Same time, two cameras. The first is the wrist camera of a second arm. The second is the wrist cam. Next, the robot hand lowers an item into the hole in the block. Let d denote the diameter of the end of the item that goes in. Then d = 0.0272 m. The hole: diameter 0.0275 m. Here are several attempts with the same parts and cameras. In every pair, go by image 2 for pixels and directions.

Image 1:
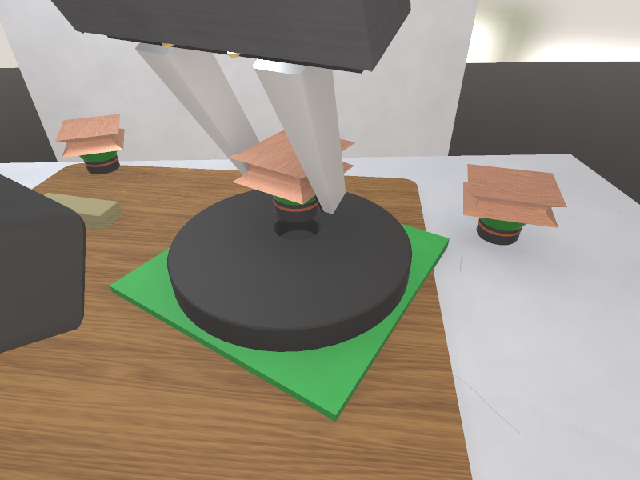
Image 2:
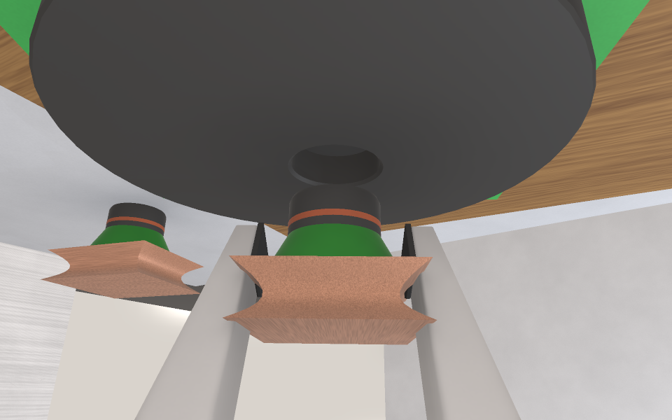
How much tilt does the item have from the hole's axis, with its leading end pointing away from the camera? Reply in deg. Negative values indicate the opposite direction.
0

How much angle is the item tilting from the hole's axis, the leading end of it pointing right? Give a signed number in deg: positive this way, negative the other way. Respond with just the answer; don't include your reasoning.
0

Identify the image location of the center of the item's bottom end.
(334, 202)

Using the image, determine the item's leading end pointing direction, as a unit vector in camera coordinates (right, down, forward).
[0.01, -0.93, 0.37]

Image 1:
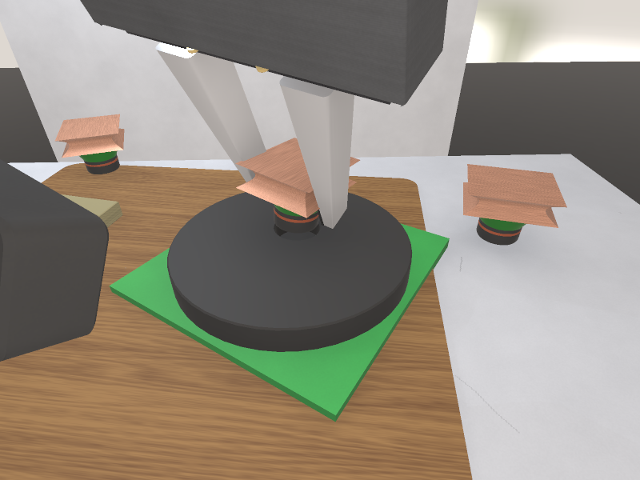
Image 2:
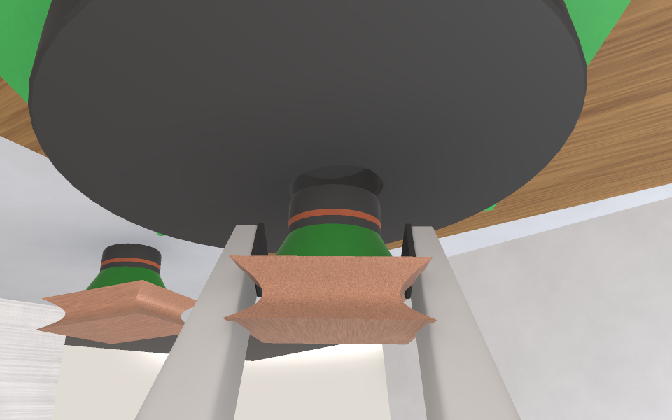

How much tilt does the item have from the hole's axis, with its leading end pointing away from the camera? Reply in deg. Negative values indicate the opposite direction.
-3

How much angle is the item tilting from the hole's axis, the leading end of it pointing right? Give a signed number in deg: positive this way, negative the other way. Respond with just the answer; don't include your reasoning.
+5

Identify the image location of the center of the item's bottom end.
(334, 202)

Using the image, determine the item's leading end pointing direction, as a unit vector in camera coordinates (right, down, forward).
[0.01, -0.93, 0.37]

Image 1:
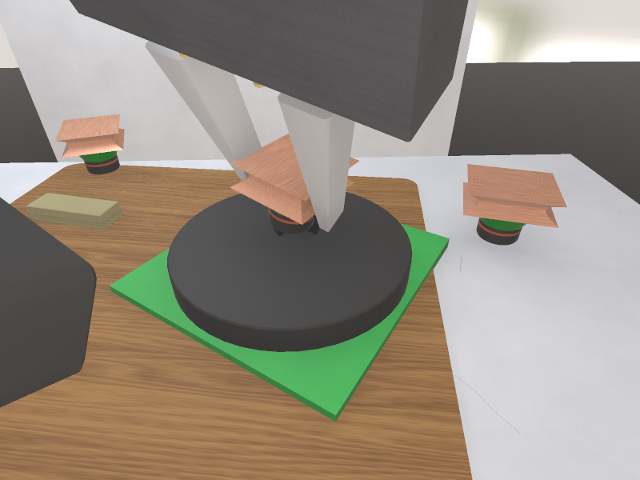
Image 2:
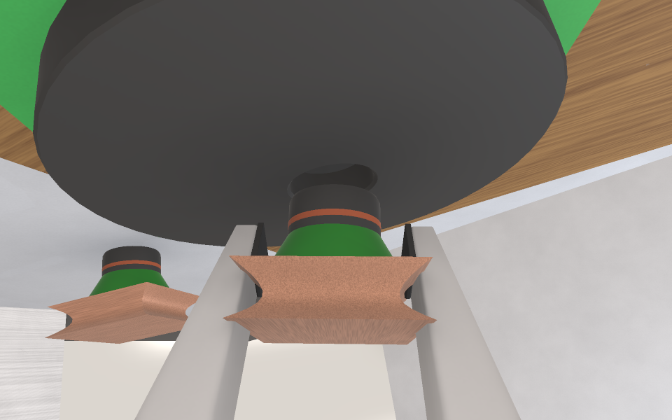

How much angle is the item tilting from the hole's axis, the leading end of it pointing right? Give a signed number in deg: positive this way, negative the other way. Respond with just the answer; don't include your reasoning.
+9

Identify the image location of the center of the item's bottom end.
(334, 202)

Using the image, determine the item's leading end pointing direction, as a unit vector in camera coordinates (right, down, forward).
[0.01, -0.93, 0.37]

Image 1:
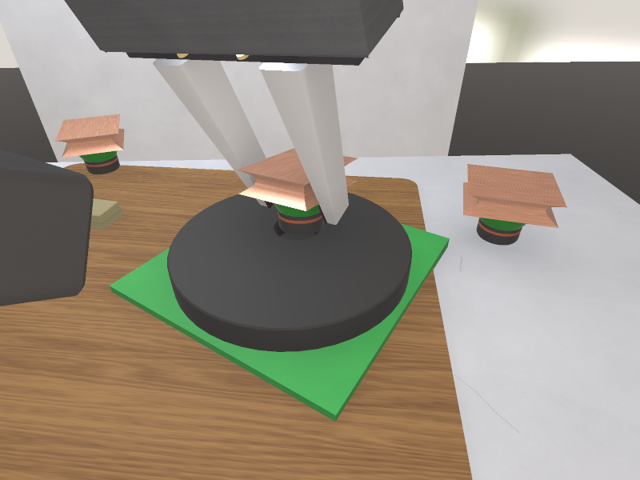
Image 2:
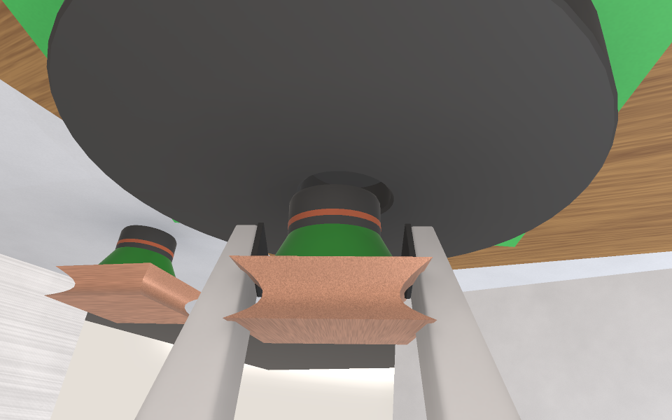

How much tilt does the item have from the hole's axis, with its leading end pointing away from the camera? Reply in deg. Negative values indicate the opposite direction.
-6

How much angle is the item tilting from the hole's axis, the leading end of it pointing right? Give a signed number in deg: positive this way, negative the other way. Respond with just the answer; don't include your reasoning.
-5

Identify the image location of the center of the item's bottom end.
(334, 202)

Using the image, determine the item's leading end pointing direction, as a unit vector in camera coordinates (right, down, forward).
[0.01, -0.93, 0.37]

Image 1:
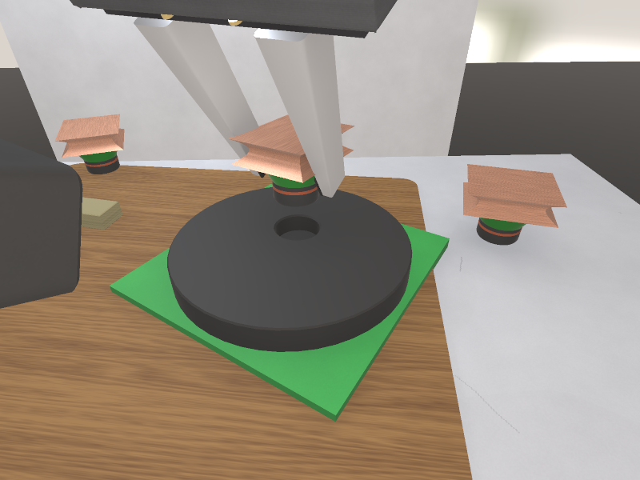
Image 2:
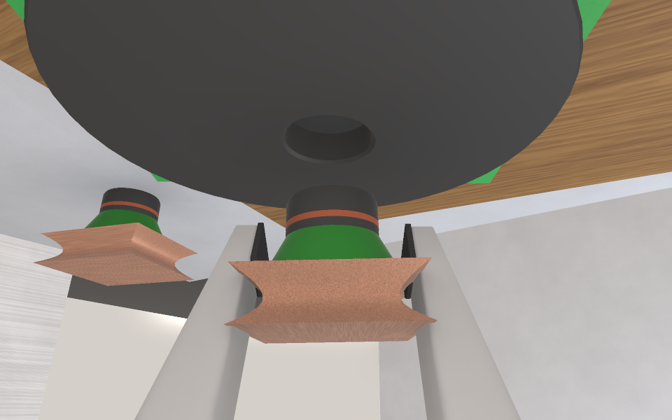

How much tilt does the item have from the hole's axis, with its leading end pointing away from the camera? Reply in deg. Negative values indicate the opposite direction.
-2

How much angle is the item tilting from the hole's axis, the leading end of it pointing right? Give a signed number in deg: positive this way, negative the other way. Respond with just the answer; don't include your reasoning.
-2

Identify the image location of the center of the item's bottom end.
(331, 202)

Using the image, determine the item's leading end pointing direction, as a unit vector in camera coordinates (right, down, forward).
[-0.02, -0.94, 0.35]

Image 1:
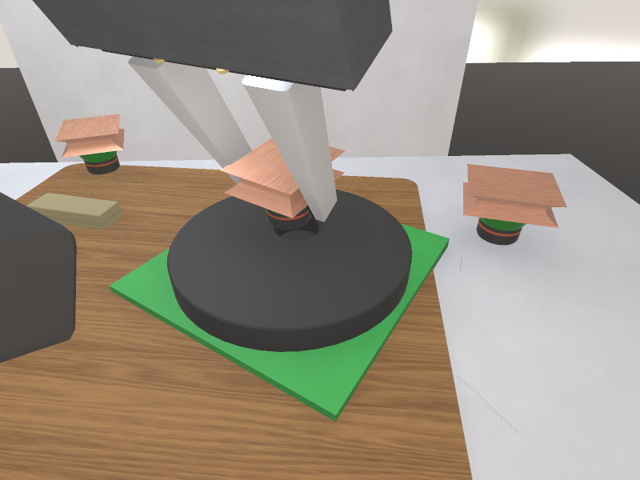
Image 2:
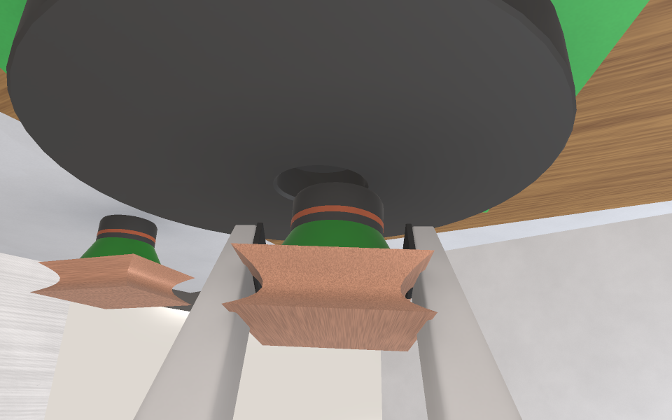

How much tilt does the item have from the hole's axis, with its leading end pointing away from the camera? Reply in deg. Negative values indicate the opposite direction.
+4

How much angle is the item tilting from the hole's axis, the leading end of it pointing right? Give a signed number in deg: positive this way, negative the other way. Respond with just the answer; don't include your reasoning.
+2

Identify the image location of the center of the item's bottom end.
(338, 202)

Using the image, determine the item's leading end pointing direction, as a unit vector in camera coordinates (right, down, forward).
[0.05, -0.90, 0.43]
